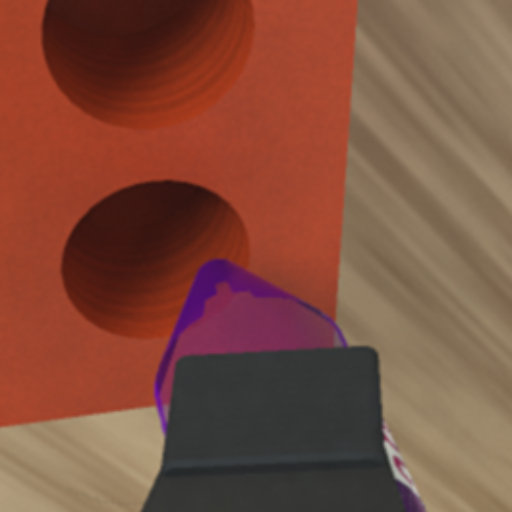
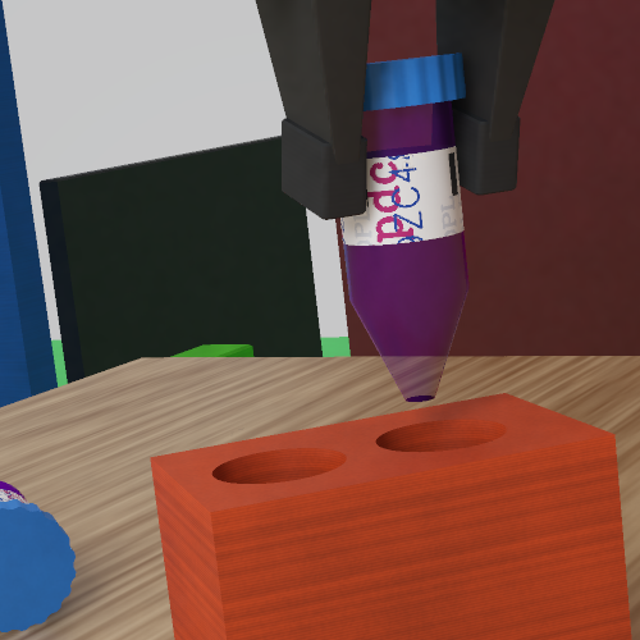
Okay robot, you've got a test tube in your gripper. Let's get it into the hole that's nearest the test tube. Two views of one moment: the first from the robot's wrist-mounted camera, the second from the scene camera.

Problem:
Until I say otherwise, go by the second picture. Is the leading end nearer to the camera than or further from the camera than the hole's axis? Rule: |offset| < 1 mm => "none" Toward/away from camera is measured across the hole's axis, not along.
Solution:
further

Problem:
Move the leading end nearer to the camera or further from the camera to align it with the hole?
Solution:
nearer

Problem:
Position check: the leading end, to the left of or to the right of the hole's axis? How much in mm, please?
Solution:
left, 3.5 mm
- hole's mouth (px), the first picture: (157, 262)
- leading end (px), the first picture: (217, 277)
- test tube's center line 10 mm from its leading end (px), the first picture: (232, 320)
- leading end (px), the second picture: (420, 398)
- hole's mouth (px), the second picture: (441, 435)
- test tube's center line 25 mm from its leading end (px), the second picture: (407, 279)
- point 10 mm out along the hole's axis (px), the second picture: (436, 387)
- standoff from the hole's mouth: 6.6 mm
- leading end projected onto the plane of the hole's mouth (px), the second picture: (423, 429)
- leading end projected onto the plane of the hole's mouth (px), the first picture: (208, 251)
